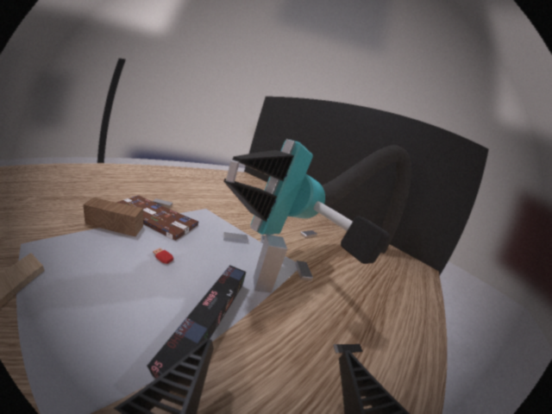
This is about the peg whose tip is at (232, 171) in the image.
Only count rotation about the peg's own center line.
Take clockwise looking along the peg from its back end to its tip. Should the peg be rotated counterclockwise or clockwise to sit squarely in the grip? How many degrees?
counterclockwise, 8 degrees
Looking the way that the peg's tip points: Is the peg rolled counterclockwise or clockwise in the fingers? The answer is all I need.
clockwise
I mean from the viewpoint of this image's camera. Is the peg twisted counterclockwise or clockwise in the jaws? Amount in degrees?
counterclockwise, 8 degrees
